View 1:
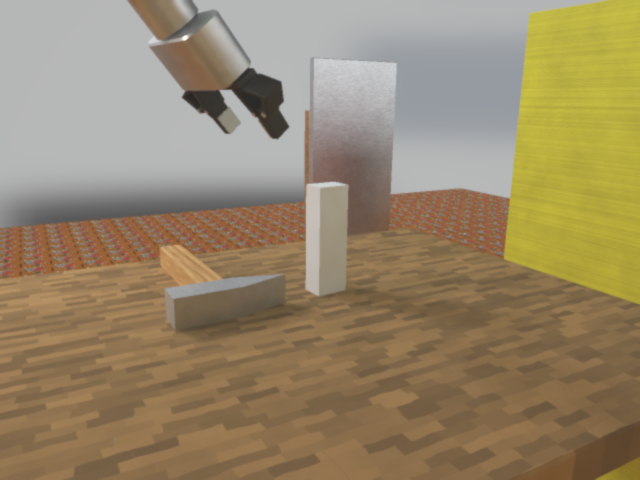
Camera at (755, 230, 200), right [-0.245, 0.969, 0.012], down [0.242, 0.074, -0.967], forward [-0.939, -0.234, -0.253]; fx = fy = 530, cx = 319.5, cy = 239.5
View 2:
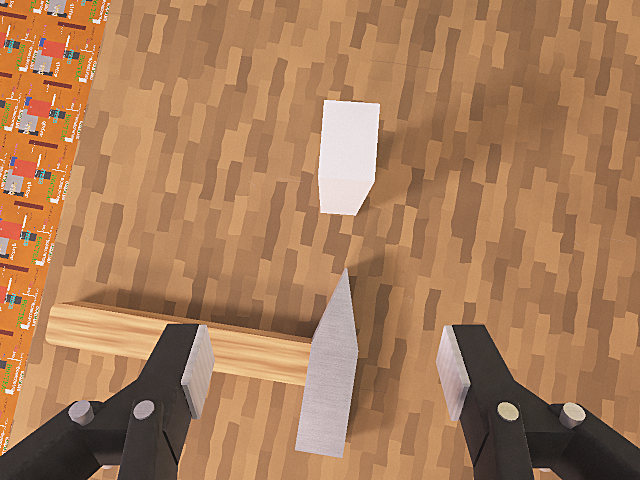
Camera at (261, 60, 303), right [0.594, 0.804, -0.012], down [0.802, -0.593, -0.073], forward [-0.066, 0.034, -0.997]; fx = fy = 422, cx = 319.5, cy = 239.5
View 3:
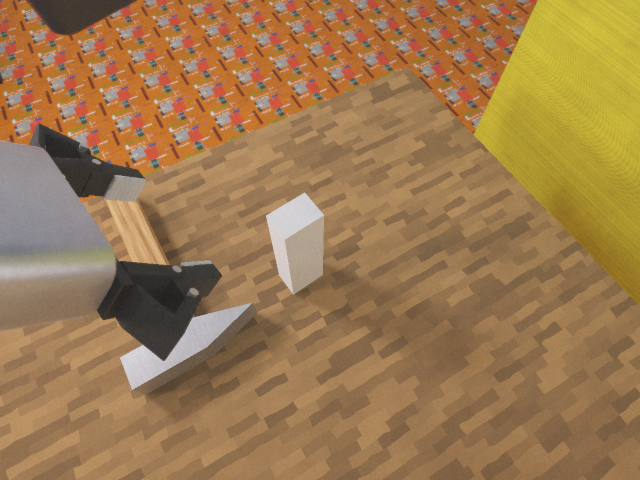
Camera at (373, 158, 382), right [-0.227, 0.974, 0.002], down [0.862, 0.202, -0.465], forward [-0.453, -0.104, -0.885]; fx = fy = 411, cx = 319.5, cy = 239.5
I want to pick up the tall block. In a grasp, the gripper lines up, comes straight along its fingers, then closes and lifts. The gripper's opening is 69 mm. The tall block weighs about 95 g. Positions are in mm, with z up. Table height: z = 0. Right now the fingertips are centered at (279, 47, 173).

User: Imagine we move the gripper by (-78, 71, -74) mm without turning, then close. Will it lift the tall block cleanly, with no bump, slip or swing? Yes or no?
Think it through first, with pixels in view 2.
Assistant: Open fingertips: (277, 103) and (416, 102)
Their height above the table: 99 mm
Way in: clear.
The fingers overlap it by 30 mm from their tips.
Width at the pads: 25 mm
Once gripped, the pads press on it head-on.
Weight: about 95 g
Center of mass: (343, 170)
The pads can hold that.
Answer: Yes

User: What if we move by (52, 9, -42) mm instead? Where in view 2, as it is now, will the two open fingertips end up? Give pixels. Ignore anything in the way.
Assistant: (335, 418) and (510, 419)

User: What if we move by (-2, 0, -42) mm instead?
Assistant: (237, 321) and (408, 322)

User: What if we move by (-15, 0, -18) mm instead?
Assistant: (200, 298) and (398, 299)

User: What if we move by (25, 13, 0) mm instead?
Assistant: (296, 385) and (526, 386)

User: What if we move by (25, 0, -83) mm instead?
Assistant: (285, 355) and (424, 355)

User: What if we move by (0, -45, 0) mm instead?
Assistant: (90, 432) and (320, 433)

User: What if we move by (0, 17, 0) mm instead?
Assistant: (256, 309) and (483, 310)
